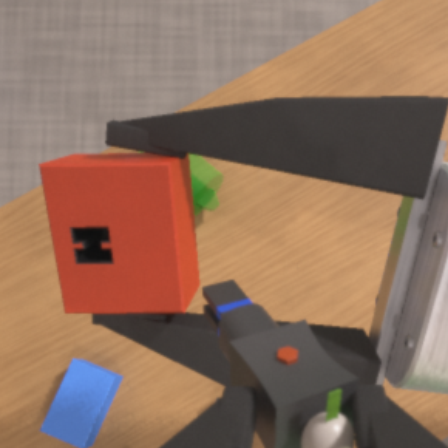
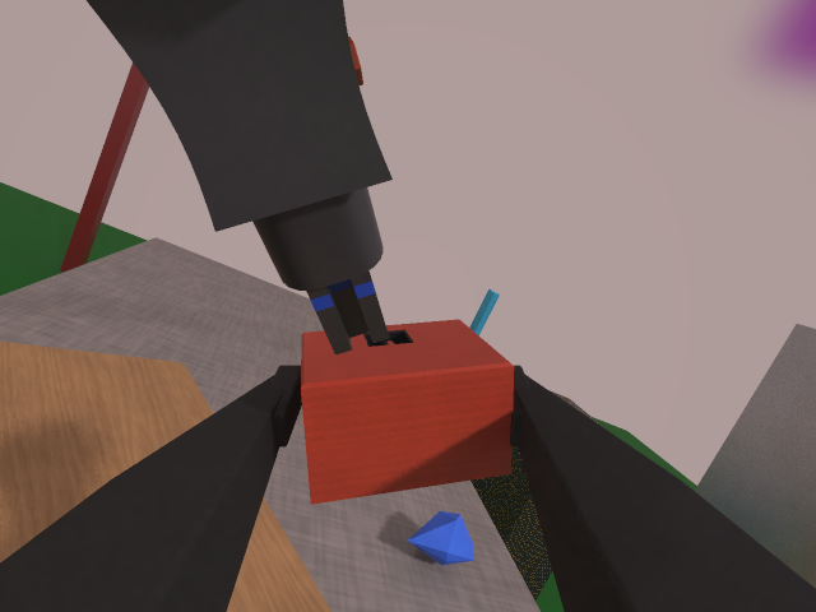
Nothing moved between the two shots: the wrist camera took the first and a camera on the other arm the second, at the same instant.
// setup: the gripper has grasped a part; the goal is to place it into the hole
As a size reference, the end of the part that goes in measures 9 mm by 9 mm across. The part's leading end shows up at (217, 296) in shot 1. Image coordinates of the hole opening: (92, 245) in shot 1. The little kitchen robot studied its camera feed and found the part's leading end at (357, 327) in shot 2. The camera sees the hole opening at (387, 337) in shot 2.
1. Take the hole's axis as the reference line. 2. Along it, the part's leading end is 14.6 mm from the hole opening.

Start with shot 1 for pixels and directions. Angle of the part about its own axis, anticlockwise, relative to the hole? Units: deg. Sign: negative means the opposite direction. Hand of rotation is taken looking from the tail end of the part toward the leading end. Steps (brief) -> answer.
Across its leading end, its midline runs from (202, 300) to (232, 292)
Matched to the hole, that would run from (202, 300) to (232, 292)
So it's rolled about 0°
Answer: 0
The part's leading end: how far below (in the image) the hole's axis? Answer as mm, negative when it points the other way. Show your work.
Leading end at (217, 296), hole at (92, 245)
Gap along the axis ≈ 14.6 mm
Pushed straight in, it lands at (225, 279)
Its miss has a component of 33.9 px toward the bottom of the picture
Scale that way ≈ 3.29 px/mm
Offset = 33.9 / 3.29 = 10.3 mm
Answer: 10.3
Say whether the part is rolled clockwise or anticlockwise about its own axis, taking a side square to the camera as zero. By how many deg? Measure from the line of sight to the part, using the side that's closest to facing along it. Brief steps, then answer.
Across its leading end, its midline runs from (202, 300) to (232, 292)
Square to the camera, that would run from (205, 305) to (230, 286)
So it's rolled about 28° clockwise
Answer: 28 deg clockwise
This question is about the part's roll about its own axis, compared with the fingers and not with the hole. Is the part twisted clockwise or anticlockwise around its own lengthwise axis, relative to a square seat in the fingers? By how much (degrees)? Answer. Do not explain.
4 deg clockwise
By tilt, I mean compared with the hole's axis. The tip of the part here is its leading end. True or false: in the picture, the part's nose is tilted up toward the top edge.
True
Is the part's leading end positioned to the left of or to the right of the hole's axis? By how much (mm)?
38.1 mm right
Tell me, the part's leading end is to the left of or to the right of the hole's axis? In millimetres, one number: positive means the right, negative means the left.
38.1
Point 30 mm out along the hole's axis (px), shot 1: (48, 277)
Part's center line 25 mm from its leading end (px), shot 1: (257, 348)
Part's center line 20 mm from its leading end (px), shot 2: (322, 233)
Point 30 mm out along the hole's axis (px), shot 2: (382, 217)
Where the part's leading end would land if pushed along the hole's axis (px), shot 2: (362, 408)
